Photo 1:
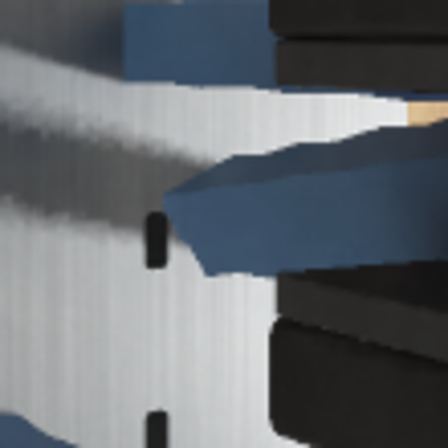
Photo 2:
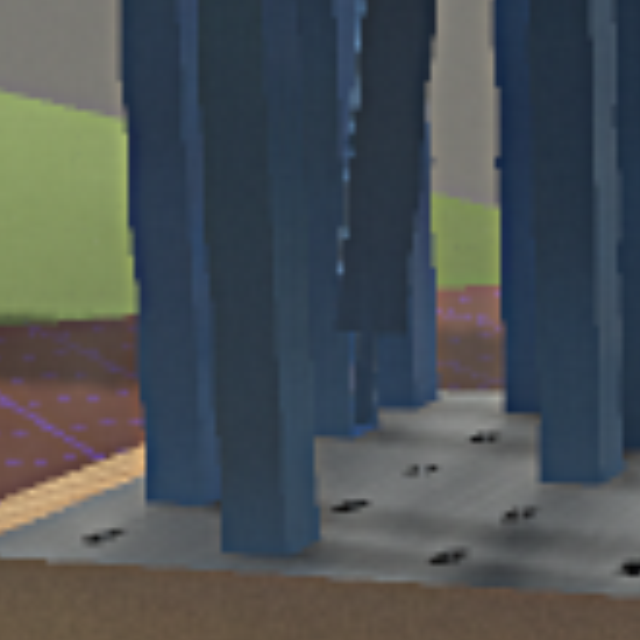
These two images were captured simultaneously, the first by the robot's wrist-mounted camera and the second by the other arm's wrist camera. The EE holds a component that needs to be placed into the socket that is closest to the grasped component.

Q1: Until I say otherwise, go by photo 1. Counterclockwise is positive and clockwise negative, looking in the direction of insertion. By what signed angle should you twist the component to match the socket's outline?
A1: -26°

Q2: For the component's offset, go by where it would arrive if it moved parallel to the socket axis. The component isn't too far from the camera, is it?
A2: No, it isn't.

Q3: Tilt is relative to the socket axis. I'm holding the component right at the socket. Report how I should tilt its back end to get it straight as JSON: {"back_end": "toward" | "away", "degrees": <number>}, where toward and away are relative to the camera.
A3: {"back_end": "away", "degrees": 13}

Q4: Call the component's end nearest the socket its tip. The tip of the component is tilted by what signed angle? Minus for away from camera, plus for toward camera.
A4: -13°

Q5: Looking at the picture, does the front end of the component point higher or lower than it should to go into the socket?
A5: lower

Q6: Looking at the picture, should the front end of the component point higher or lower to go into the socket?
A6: higher

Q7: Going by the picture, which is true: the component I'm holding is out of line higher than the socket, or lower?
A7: higher

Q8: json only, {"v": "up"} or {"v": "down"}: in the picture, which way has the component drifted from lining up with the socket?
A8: {"v": "up"}

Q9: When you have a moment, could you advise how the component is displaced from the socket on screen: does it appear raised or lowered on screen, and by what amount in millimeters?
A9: Raised, 2.1 mm
